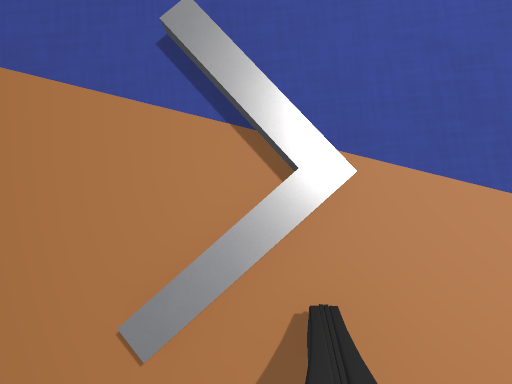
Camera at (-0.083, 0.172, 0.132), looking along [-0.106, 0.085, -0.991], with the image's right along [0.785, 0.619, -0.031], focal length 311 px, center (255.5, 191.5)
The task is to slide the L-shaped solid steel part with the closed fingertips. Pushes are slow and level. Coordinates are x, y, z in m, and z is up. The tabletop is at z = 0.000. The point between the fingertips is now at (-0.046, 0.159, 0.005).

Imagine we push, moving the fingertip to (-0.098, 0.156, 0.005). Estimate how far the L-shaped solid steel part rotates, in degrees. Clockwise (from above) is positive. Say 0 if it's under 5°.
17

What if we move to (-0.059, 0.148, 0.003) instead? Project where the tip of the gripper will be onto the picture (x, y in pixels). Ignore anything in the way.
(276, 318)
